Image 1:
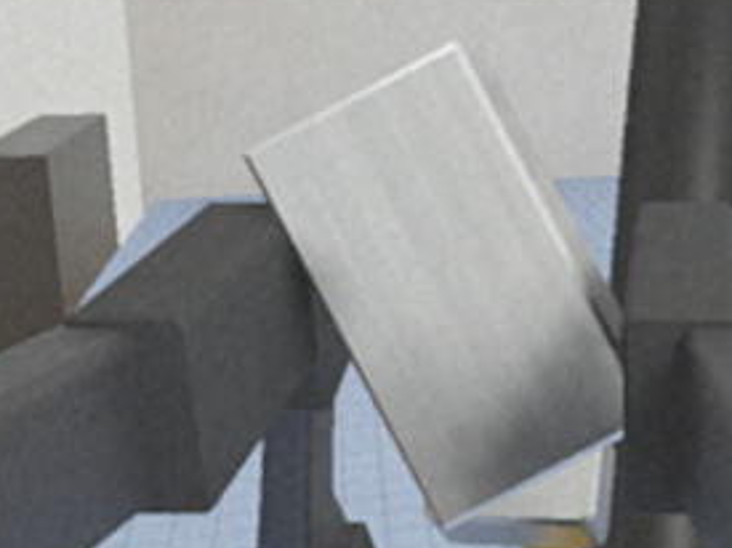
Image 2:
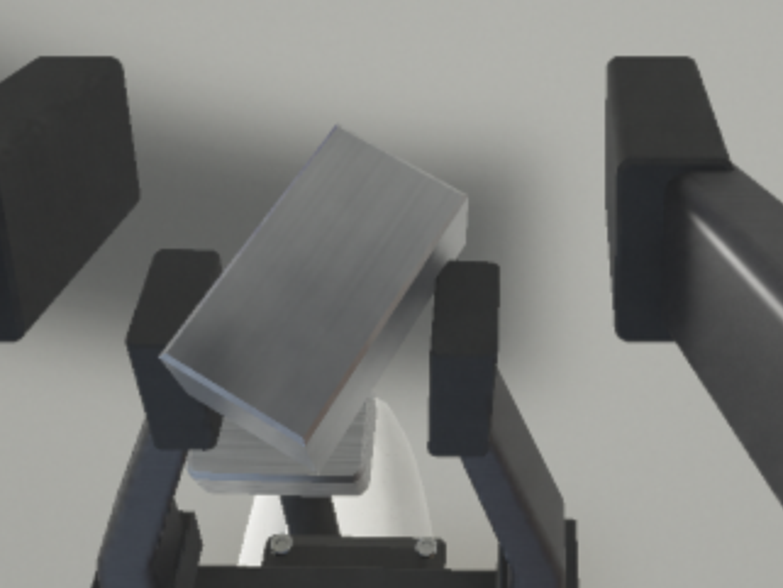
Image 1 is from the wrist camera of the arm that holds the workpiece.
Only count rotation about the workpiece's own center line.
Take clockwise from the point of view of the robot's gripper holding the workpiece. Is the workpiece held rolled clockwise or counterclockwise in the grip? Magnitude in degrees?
counterclockwise, 28°
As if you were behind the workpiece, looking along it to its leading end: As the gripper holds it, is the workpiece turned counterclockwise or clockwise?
counterclockwise
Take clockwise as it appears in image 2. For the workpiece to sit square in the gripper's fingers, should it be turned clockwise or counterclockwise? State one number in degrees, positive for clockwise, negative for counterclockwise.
-28
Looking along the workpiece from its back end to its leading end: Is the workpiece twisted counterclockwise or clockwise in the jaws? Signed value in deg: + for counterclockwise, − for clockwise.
28
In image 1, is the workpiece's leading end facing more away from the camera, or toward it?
away
